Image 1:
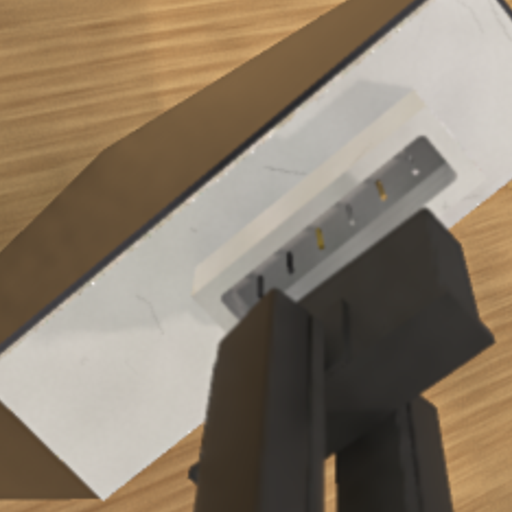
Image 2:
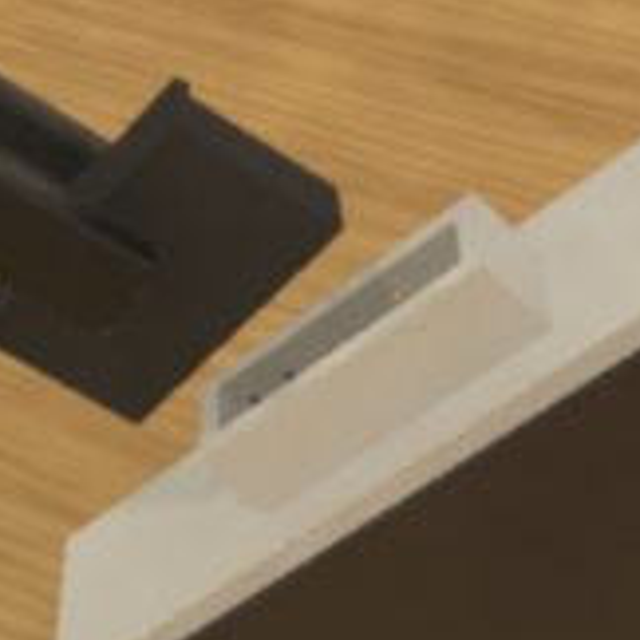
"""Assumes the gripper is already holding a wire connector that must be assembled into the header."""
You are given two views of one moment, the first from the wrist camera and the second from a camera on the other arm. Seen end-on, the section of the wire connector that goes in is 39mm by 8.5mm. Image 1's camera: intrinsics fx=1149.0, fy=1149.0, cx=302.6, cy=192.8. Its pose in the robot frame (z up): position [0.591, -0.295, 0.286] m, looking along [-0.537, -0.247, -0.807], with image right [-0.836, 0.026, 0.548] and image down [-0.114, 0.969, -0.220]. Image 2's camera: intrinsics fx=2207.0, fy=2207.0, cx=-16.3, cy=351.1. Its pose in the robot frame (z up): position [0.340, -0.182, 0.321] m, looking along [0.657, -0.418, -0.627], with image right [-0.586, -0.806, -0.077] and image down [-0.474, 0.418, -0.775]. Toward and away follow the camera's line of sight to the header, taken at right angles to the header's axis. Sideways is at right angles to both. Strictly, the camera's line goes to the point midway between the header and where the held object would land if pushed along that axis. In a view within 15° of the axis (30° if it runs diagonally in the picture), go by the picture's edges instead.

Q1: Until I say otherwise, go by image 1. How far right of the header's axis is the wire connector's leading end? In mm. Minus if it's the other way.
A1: -2
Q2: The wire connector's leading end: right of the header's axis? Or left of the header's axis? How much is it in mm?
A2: 2 mm left
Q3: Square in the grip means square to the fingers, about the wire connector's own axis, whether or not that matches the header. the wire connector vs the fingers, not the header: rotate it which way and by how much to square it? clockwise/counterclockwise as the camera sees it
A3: counterclockwise, 9°
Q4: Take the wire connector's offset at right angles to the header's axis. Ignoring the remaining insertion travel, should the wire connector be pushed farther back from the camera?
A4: No.
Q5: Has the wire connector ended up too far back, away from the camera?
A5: Yes
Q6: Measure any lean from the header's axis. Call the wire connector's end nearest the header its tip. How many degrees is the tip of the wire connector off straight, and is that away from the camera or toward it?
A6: 8°, toward the camera
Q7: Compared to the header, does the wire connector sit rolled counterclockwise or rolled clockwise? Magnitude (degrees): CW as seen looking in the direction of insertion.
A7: 1° counterclockwise
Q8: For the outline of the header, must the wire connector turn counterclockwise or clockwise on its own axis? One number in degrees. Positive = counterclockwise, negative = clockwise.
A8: -1
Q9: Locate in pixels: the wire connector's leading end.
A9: (334, 307)
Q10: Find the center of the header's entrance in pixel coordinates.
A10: (337, 238)
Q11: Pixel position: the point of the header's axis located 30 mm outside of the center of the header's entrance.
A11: (353, 315)
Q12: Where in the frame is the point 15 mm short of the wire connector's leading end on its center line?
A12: (335, 366)
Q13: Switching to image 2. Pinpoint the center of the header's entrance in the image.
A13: (333, 328)
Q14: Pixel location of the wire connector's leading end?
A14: (235, 311)
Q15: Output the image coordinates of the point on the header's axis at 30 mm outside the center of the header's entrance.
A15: (161, 182)
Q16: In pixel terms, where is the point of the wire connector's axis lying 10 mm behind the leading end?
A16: (170, 272)
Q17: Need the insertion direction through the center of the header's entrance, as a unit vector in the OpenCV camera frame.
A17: [0.73, 0.57, 0.37]
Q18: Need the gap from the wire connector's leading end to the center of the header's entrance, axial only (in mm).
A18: 12
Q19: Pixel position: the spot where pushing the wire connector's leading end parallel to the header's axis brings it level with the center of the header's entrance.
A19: (304, 368)
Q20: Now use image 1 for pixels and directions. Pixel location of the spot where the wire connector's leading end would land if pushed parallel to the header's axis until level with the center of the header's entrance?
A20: (329, 276)
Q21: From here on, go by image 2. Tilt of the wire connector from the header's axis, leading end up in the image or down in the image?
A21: Up
